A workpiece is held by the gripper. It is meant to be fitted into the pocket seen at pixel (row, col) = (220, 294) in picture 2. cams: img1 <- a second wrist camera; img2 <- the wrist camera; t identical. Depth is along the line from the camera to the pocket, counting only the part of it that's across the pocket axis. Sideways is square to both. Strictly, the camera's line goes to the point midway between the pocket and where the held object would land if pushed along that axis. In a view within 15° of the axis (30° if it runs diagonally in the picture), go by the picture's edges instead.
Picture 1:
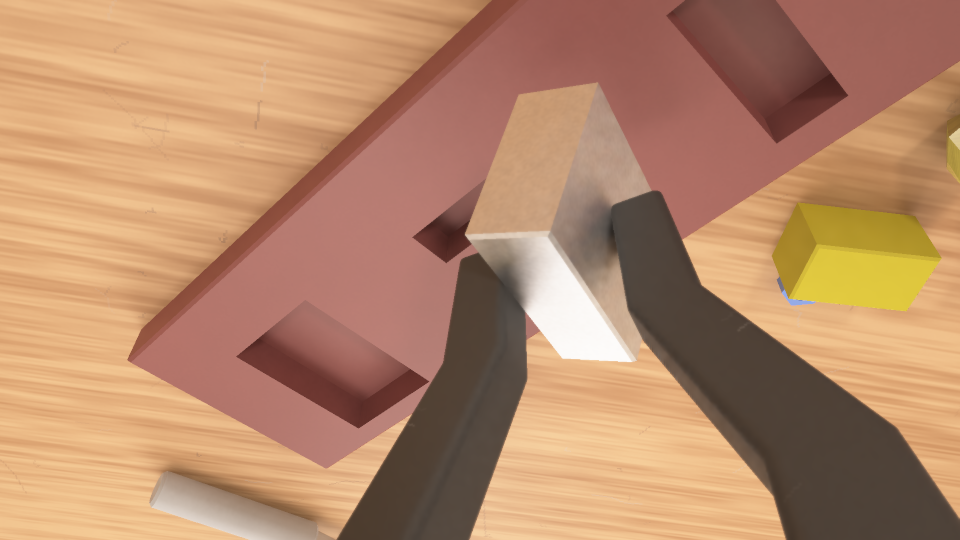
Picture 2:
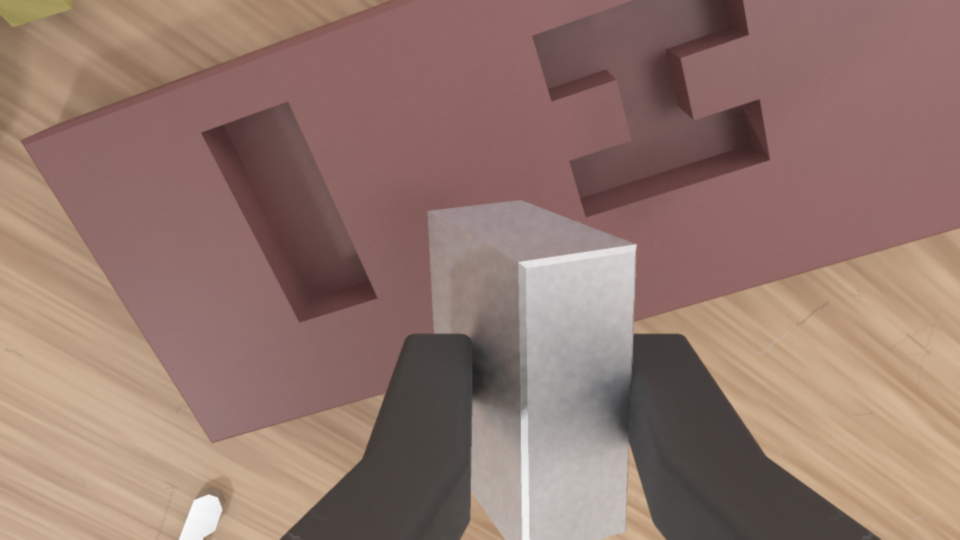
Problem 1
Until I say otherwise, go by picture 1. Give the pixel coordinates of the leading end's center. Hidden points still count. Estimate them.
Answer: (599,161)
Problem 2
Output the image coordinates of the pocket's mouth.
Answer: (760,57)
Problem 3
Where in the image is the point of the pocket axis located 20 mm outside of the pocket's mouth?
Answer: (789,112)
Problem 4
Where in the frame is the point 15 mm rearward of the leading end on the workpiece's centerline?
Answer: (577,232)
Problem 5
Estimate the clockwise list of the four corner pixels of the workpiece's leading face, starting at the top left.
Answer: (524,94), (597,82), (665,221), (600,224)
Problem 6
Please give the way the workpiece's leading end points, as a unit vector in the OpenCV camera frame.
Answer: [0.30, -0.83, 0.48]
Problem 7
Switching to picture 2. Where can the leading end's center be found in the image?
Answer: (477,325)
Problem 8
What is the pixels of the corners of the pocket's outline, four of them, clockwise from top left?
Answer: (200,132), (288,101), (377,298), (299,322)
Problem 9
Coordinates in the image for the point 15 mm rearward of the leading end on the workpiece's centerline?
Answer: (523,364)
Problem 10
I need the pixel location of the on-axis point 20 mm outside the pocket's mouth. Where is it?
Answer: (261,270)
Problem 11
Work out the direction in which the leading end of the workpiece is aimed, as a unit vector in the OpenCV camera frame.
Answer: [-0.39, -0.26, 0.89]
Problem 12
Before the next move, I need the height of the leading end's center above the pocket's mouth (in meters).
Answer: 0.0241 m
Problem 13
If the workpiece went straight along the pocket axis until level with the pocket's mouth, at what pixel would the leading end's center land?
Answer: (478,256)
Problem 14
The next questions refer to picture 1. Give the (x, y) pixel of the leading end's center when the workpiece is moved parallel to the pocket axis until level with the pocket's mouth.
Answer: (587,91)
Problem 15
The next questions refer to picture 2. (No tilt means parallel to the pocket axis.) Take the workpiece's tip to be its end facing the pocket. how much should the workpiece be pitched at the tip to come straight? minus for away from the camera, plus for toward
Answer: +16.3°
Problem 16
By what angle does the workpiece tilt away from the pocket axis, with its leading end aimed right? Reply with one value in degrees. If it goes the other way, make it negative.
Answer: -18.7
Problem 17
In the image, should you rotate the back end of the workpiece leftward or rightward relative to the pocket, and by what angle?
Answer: Leftward, 18.7°
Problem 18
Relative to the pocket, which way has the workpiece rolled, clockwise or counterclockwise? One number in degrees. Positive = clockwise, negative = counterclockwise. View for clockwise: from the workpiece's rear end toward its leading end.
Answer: 18.8
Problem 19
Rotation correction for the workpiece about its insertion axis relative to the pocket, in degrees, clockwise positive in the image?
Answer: -18.8
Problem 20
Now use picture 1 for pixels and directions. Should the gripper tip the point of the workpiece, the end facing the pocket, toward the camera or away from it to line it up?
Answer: Away from it
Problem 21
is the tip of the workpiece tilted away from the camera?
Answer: no
